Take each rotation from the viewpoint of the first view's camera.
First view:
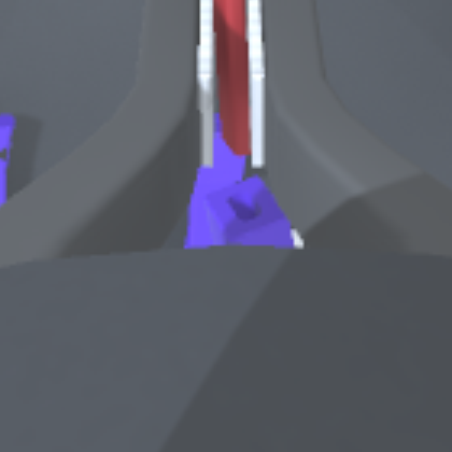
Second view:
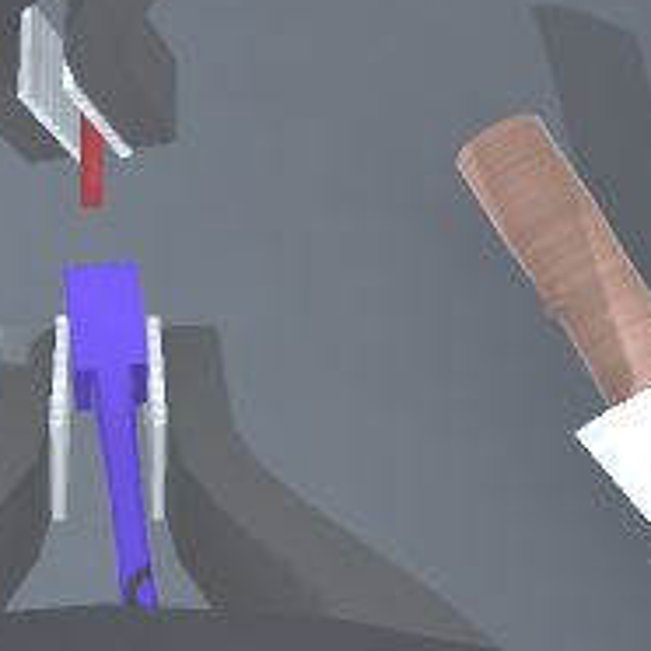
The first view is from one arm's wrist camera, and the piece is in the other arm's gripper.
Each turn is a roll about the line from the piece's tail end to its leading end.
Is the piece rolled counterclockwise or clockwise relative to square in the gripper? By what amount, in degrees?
Clockwise, 0.2°
